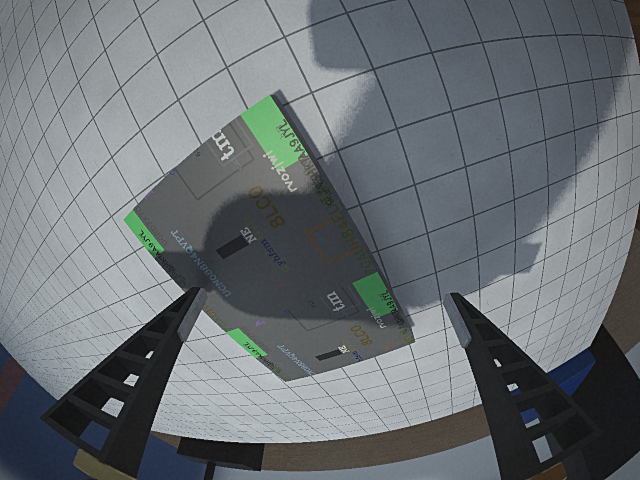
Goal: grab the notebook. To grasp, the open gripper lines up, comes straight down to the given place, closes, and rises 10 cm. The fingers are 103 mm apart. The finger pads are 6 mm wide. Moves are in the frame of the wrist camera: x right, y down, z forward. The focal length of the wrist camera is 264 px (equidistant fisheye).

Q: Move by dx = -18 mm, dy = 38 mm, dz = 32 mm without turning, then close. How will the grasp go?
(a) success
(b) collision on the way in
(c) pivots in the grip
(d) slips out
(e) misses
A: d

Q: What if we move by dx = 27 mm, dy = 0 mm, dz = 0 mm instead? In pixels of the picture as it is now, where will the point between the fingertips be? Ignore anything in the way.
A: (390, 297)

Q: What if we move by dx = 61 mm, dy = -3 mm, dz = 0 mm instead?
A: (461, 287)
